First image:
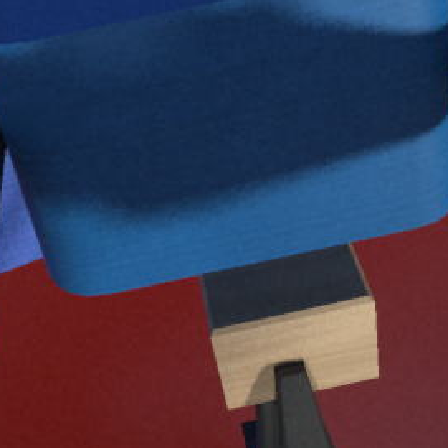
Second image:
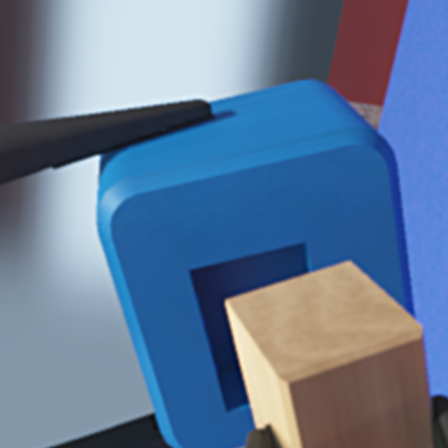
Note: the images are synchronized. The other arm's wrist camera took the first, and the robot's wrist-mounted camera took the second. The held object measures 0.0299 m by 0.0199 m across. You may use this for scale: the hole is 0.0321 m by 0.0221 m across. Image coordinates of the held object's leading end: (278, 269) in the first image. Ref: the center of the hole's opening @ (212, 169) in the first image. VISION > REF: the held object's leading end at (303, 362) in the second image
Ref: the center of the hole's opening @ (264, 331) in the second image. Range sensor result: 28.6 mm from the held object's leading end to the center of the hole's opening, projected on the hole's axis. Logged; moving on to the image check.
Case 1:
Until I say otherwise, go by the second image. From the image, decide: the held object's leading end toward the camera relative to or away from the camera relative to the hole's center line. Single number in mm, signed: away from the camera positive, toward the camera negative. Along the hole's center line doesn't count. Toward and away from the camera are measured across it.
-8

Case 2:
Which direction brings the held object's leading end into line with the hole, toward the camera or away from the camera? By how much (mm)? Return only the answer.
8 mm away

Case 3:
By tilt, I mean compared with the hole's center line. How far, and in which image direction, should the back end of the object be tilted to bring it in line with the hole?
9° to the left

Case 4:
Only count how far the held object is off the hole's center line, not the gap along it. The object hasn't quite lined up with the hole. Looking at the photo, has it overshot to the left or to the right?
It has overshot to the right.

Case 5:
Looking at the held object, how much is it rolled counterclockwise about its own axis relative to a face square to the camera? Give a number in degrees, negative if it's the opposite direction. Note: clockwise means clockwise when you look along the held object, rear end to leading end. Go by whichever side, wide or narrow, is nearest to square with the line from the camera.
-22
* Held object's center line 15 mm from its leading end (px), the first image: (285, 317)
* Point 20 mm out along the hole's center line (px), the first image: (230, 259)
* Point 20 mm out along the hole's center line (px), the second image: (281, 384)
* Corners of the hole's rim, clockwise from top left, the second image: (188, 270), (306, 241), (332, 386), (226, 413)
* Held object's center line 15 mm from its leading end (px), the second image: (338, 408)
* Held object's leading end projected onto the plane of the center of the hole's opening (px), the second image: (274, 287)
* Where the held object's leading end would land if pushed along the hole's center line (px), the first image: (257, 146)
